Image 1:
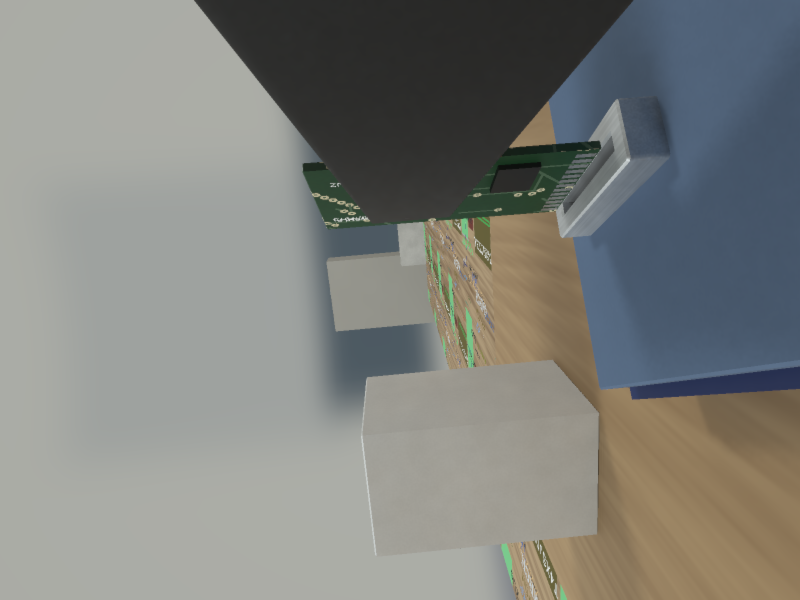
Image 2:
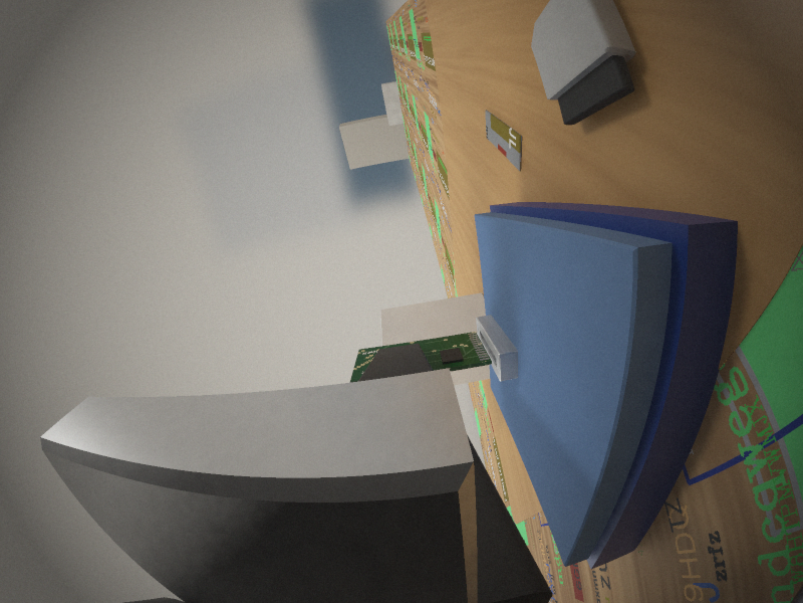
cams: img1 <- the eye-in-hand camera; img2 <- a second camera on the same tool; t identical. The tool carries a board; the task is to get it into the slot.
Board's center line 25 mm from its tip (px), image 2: (422, 356)
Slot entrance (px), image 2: (486, 346)
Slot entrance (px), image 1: (583, 180)
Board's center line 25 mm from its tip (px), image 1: (452, 190)
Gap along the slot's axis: 1.5 mm
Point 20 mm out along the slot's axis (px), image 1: (484, 188)
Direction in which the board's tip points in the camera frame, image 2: [0.99, -0.15, -0.06]

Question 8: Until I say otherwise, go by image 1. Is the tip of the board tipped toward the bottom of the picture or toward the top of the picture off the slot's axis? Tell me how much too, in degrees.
0°
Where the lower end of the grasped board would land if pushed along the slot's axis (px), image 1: (582, 180)
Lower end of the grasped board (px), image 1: (575, 180)
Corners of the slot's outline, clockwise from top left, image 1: (610, 134), (613, 149), (562, 214), (560, 202)

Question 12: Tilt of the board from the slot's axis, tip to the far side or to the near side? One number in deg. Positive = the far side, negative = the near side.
0
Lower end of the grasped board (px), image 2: (483, 346)
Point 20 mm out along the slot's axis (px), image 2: (438, 354)
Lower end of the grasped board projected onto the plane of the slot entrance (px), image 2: (486, 345)
